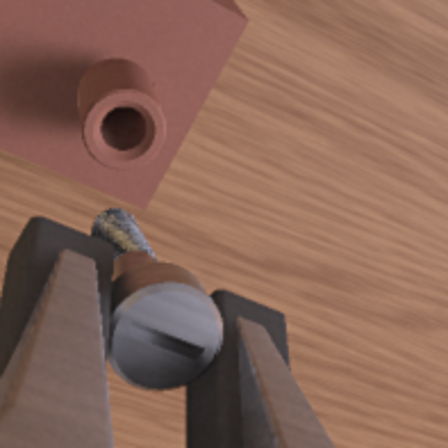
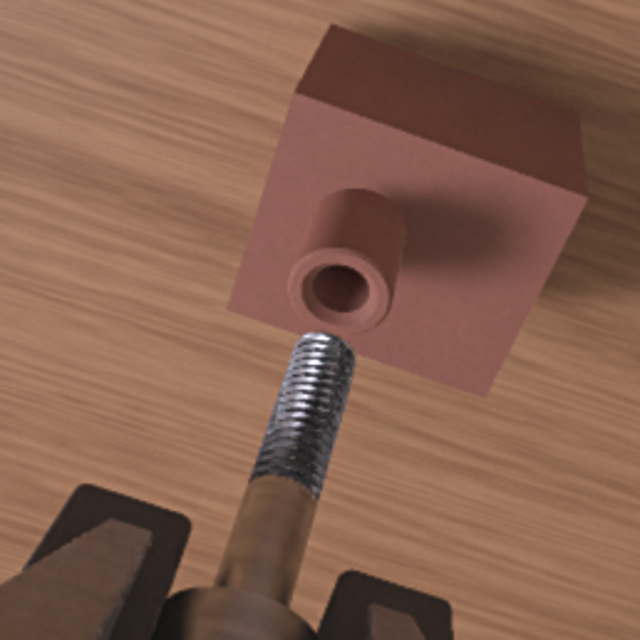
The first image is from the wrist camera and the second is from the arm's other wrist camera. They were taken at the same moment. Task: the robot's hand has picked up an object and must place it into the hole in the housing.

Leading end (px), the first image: (113, 229)
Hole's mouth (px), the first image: (124, 131)
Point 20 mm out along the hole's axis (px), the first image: (139, 195)
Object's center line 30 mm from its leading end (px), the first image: (162, 333)
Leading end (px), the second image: (326, 352)
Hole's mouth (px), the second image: (339, 294)
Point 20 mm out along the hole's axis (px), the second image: (301, 421)
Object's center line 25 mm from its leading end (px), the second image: (244, 617)
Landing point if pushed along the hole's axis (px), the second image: (356, 248)
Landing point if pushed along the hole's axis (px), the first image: (104, 171)
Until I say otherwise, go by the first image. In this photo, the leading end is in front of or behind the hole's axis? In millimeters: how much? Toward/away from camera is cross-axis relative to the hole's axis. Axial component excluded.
Behind, 5 mm
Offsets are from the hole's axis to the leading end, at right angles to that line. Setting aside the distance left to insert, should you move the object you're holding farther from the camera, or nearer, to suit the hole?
Nearer
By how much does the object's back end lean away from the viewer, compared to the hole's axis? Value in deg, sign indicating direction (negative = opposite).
-8
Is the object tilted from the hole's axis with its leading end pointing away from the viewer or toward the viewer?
Away
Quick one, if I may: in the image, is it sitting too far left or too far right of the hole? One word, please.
left
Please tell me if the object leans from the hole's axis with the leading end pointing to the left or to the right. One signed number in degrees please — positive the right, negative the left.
-6
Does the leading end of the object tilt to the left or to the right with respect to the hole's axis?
Left
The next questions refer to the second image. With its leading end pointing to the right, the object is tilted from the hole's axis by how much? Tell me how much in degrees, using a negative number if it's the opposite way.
1
